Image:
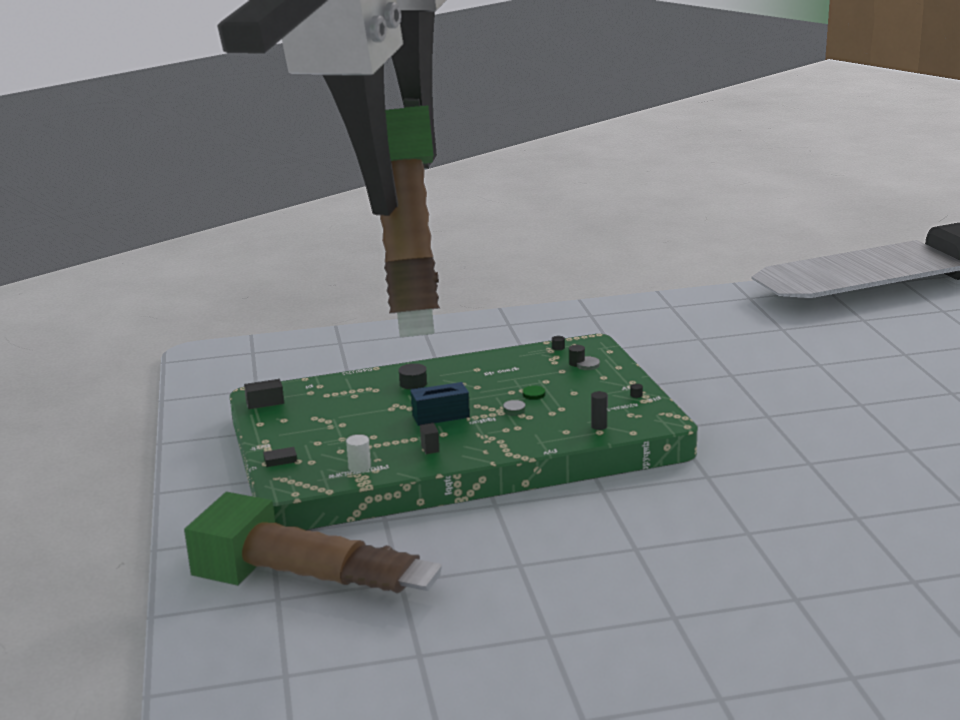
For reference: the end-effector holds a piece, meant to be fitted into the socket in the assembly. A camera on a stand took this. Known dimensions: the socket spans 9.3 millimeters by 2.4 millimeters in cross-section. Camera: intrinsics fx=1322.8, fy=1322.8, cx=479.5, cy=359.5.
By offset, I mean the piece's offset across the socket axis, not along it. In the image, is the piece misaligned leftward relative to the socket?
Yes

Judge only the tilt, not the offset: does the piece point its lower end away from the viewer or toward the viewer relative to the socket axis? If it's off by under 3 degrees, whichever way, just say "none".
Toward

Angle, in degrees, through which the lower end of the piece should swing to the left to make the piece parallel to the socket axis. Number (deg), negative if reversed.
3

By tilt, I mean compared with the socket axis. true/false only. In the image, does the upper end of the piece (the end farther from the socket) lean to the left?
true

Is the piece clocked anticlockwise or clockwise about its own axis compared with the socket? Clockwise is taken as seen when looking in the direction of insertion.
Clockwise
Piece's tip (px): [417, 335]
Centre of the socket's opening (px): [439, 391]
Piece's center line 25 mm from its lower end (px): [406, 231]
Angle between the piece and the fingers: 33 degrees
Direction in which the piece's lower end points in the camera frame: [0.10, 0.99, 0.01]
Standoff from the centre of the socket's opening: 15 mm
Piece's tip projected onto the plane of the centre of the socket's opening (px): [420, 393]
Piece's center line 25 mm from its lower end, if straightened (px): [411, 236]
